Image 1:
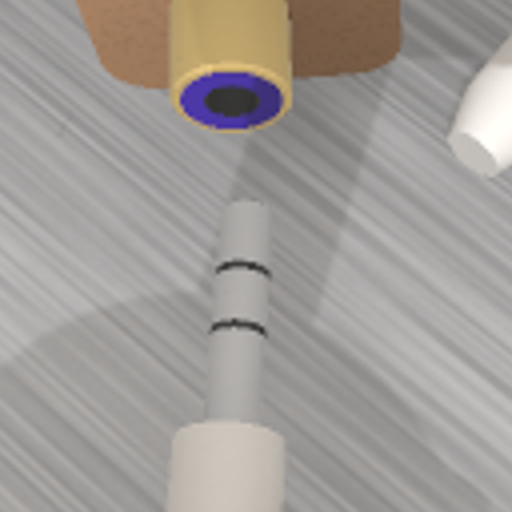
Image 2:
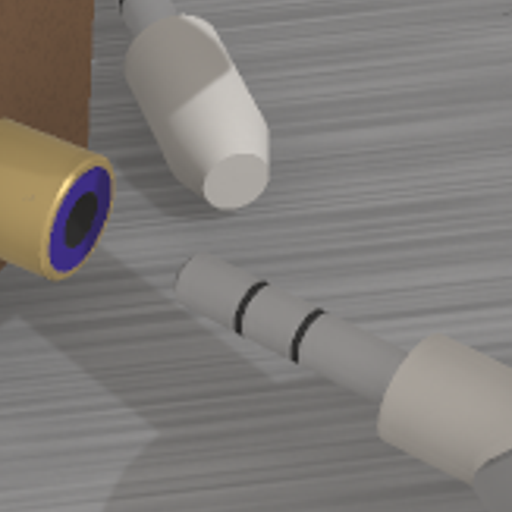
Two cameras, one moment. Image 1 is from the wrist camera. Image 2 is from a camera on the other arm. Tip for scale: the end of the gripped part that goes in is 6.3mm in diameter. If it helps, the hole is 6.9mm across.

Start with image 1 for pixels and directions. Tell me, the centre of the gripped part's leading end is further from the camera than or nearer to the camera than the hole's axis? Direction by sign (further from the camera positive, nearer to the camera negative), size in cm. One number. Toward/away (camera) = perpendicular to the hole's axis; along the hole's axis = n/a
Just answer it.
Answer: 0.3

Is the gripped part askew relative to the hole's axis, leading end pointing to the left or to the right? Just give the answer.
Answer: right
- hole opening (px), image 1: (232, 101)
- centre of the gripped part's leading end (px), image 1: (248, 206)
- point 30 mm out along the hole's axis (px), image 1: (237, 322)
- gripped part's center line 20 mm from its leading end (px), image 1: (236, 358)
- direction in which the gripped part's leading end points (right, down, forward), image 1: [0.00, -0.91, 0.41]
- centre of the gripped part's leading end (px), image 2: (185, 274)
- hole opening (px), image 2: (80, 219)
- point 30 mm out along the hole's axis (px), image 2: (313, 315)
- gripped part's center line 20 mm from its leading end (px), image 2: (334, 349)
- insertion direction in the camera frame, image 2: [-0.77, -0.42, 0.48]
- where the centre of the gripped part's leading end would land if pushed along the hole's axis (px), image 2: (85, 233)
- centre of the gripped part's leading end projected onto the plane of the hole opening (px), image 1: (245, 113)

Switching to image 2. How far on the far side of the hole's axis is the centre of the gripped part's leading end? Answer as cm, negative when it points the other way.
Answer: 0.3

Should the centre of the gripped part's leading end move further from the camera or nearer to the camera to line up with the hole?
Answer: nearer
